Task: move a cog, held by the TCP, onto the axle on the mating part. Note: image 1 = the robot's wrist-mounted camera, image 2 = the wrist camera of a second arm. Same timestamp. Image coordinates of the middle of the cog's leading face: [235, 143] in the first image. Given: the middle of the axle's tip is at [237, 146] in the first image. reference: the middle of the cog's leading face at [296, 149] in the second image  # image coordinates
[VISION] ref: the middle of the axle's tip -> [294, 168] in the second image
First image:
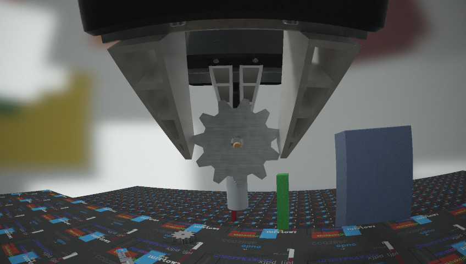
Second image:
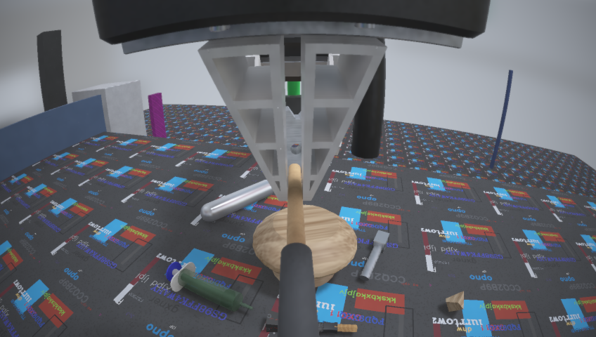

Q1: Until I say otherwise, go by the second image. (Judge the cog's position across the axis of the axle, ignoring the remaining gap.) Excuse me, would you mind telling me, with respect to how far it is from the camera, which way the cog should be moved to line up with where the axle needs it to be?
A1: Farther from the camera
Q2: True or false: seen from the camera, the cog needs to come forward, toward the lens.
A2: False
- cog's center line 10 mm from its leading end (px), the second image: [294, 143]
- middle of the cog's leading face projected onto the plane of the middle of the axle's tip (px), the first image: [235, 144]
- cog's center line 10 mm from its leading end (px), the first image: [237, 142]
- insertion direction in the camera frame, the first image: [0.01, 0.09, 1.00]
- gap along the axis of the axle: 23.6 mm
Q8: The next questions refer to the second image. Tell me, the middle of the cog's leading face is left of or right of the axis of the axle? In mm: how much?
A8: right, 1.1 mm
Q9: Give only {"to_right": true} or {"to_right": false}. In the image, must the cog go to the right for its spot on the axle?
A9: {"to_right": false}
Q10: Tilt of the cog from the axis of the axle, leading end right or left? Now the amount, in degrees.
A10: right, 5°
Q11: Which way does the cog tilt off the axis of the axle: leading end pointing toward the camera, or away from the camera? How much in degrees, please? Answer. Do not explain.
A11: 0°
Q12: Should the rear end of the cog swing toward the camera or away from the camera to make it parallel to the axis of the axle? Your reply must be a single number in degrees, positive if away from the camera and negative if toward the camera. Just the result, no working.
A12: 0
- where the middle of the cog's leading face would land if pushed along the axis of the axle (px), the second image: [296, 165]
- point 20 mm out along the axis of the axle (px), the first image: [237, 145]
